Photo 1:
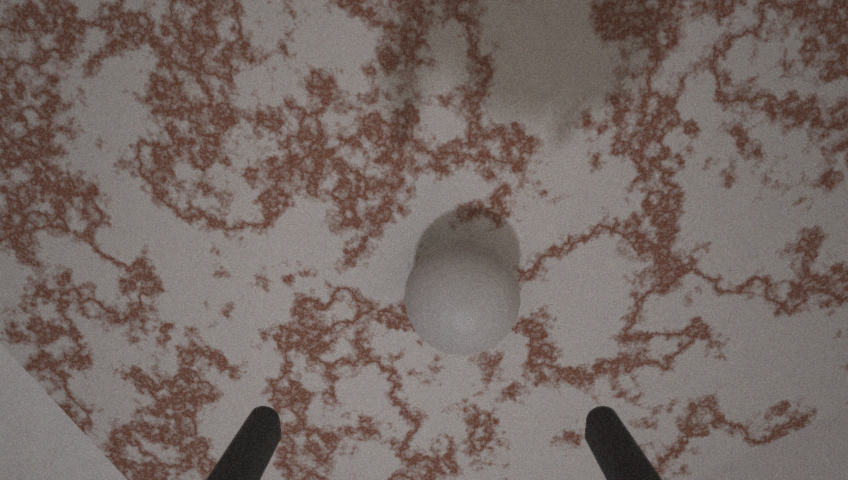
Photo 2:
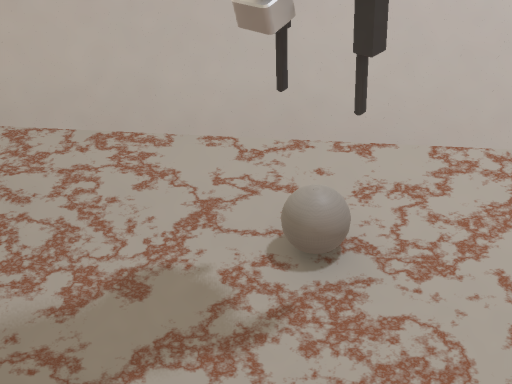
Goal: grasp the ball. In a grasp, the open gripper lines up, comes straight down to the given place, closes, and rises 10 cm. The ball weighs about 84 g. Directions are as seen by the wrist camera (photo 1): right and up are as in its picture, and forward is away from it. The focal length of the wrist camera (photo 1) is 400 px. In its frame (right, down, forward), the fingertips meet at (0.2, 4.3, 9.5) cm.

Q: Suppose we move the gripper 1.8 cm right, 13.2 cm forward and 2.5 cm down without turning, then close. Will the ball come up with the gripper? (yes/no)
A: no

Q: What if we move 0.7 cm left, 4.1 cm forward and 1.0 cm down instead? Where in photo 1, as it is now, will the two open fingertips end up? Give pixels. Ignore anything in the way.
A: (303, 396) and (512, 396)

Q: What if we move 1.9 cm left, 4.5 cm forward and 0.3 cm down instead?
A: (273, 370) and (475, 370)

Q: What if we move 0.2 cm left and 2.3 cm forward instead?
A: (305, 386) and (546, 386)

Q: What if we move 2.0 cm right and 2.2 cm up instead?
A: (365, 329) and (665, 328)

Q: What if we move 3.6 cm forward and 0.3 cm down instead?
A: (321, 381) and (537, 381)

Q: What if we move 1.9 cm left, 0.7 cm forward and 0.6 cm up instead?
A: (218, 384) and (497, 384)
